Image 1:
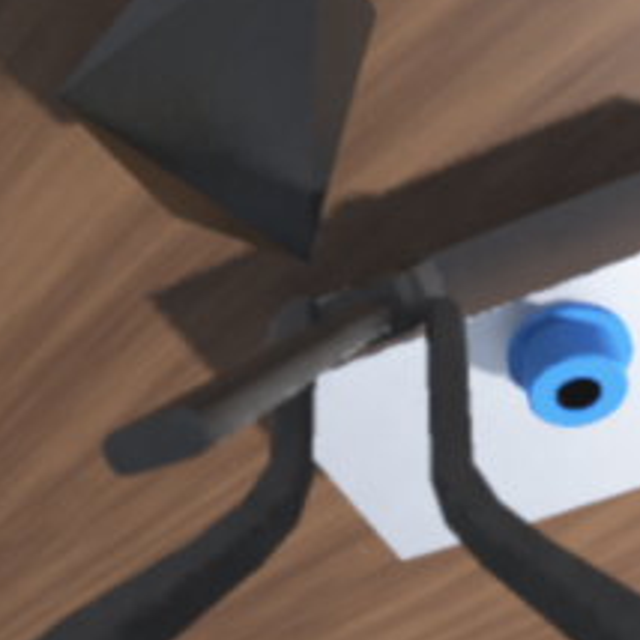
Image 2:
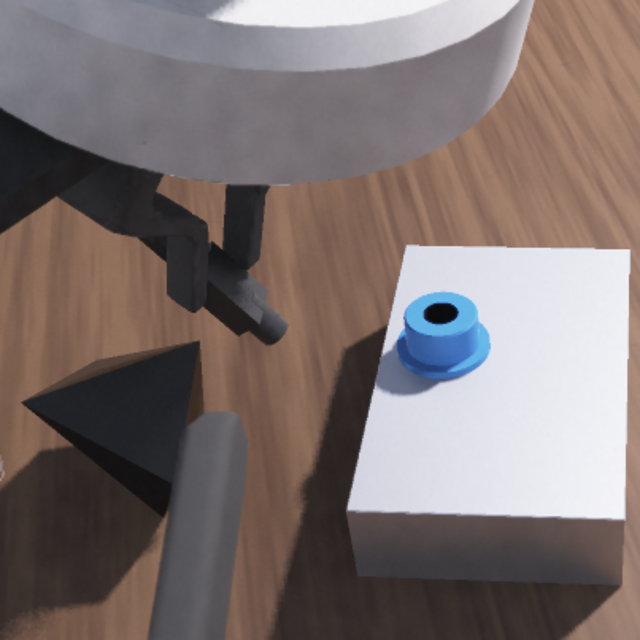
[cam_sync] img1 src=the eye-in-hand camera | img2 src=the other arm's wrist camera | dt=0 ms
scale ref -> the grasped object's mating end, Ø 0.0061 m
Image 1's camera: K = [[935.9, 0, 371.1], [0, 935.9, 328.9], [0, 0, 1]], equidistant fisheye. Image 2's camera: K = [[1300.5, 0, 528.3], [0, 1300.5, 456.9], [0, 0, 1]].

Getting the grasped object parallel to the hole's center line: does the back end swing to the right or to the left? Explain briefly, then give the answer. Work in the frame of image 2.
Tip at (276, 333)
10 mm back along its center line: (238, 300)
If it were straight, that would be at (267, 290)
The difference has a component of 31.0 px to the left
At about 5.57 px/mm, that's 31.0 / 5.57 = 5.6 mm
Its back end leans asin(5.6 / 10) = 34° that way, so its tip points to the right
So: right
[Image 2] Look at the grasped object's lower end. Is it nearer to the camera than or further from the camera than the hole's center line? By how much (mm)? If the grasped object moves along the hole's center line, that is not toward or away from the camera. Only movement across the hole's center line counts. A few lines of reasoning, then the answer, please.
Image 2: tip at (276, 333), hole at (440, 313)
Image 1: tip at (418, 285), hole at (578, 394)
Let g be the gap along the axis, d the offset away from image 2's camera, and s the offset to the right in image 2
s ≈ -31.3 mm
In image 2 it looks -1.1 mm out along the axis: 0.79 g + 0.62 d + 0.05 s = -1.1
In image 1 it looks -15.4 mm across the axis (right is positive): 0.91 d + 0.41 s = -15.4
Solving: g = 2.8 mm, d = -2.8 mm
So: 2.8 mm nearer
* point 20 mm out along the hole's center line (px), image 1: (603, 509)
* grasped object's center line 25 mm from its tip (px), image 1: (343, 330)
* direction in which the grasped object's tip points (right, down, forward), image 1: [0.33, -0.21, 0.92]
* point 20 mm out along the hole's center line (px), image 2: (432, 227)
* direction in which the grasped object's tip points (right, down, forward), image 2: [0.58, 0.54, 0.61]
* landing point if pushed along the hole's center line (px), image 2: (279, 345)
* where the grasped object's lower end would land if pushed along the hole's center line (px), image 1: (417, 270)
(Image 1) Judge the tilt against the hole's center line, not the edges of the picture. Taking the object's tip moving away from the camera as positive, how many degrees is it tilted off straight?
32°
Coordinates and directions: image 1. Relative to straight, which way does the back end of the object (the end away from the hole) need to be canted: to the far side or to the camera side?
Far side
